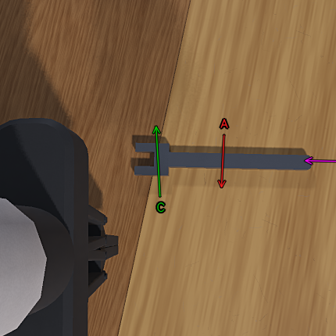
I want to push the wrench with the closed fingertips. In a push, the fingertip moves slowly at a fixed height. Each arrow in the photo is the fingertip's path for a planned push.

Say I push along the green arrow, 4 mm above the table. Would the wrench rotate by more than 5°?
Yes.
